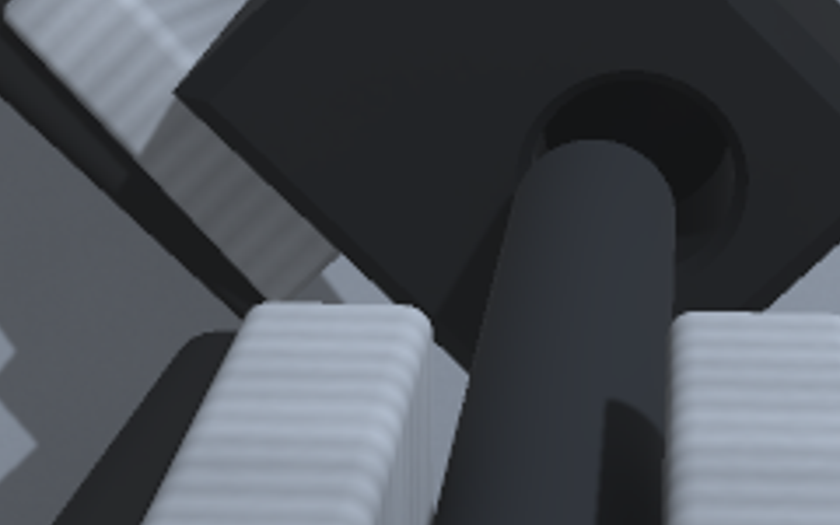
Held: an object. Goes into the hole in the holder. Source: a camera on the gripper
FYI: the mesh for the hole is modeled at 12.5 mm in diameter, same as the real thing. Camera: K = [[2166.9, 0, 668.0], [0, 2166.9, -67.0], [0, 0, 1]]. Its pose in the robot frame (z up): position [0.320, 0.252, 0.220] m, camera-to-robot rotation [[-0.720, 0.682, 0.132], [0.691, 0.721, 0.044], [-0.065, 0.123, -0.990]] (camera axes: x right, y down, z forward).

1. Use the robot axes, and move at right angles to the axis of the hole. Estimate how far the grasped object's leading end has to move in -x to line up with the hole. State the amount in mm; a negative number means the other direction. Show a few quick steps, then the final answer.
Move right ≈ 2.1 mm, along [-0.64, 0.76, -0.06]
Move away from the camera ≈ -1.6 mm, along [0.76, 0.64, -0.08]
x: 2.1 × -0.64 + -1.6 × 0.76 = -2.6 mm
Answer: 2.6

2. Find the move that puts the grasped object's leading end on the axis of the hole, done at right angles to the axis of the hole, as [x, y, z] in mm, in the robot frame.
[-2.6, 0.6, 0.0]

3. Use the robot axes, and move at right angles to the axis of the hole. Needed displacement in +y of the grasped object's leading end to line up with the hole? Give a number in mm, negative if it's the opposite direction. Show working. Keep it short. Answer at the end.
Move right ≈ 2.1 mm, along [-0.64, 0.76, -0.06]
Move away from the camera ≈ -1.6 mm, along [0.76, 0.64, -0.08]
y: 2.1 × 0.76 + -1.6 × 0.64 = 0.6 mm
Answer: 0.6

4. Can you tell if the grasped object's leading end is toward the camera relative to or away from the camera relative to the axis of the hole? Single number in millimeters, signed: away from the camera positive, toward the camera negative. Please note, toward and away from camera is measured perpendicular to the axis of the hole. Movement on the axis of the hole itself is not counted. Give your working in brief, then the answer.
Tip at (593, 217), hole at (632, 182)
Gap along the axis ≈ 2.5 mm
Pushed straight in, it lands at (595, 203)
Its miss has a component of 24.9 px away from the camera
Scale that way ≈ 15.59 px/mm
Offset = 24.9 / 15.59 = 1.6 mm
Answer: 1.6

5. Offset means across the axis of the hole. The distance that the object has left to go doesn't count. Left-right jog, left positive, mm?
-2.1 mm

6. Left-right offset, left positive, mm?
2.1 mm

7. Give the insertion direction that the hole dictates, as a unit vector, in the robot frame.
[-0.02, -0.10, -0.99]

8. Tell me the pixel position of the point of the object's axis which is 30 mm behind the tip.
(562, 438)

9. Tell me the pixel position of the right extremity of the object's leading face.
(675, 226)
